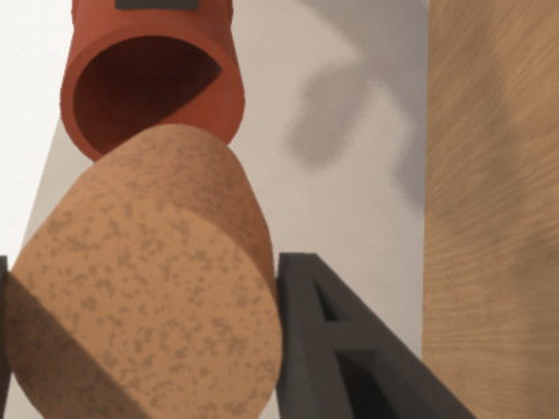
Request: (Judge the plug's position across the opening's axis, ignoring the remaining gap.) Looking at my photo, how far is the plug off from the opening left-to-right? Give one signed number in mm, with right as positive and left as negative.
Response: +4 mm
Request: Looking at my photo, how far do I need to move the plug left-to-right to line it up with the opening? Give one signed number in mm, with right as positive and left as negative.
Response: -4 mm
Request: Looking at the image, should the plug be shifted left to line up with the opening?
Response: Yes
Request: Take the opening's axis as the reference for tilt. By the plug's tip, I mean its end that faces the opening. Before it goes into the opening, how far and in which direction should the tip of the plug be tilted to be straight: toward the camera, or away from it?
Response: 16.1° toward the camera
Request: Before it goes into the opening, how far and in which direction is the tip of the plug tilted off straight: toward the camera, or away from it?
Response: 16.1° away from the camera
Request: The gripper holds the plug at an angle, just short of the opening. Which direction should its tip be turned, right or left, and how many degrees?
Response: Left, 9.7 degrees
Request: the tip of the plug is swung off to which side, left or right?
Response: right
